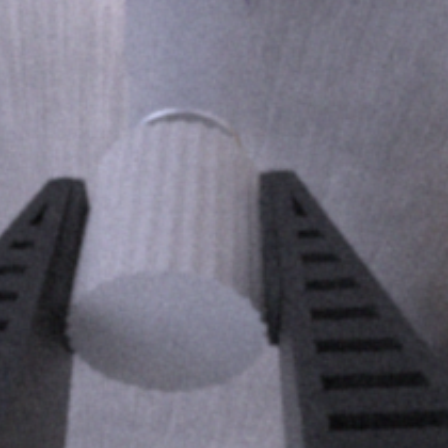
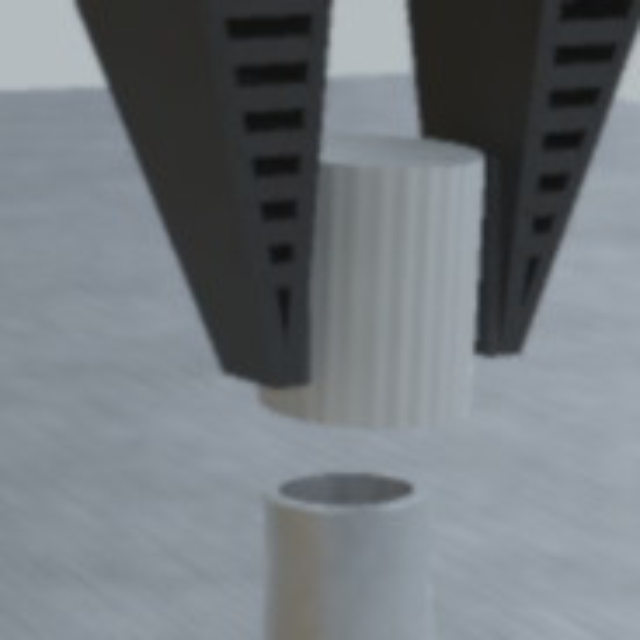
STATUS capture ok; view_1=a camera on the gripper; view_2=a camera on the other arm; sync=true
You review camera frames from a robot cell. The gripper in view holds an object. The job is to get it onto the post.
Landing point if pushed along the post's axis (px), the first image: (180, 139)
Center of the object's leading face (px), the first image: (179, 185)
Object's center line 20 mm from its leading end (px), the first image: (171, 272)
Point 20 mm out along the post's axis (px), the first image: (181, 235)
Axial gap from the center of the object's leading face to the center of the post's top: 12.2 mm
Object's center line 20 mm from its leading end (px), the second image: (370, 247)
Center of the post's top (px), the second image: (346, 489)
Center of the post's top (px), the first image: (183, 156)
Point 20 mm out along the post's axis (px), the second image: (343, 338)
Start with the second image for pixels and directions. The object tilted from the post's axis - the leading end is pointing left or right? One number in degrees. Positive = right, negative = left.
-3
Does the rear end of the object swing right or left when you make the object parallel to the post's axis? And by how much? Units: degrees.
Left, 3°
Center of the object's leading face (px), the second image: (364, 403)
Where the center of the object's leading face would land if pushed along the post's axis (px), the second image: (365, 494)
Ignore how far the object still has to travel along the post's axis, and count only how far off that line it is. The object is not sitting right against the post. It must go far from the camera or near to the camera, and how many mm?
Far from the camera, by 3.3 mm.
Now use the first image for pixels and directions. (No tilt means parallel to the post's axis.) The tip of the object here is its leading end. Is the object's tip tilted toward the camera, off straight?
No.
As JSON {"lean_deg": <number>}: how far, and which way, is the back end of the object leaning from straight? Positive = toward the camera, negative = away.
{"lean_deg": 3}
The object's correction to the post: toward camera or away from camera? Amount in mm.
Away from camera, 4.1 mm.
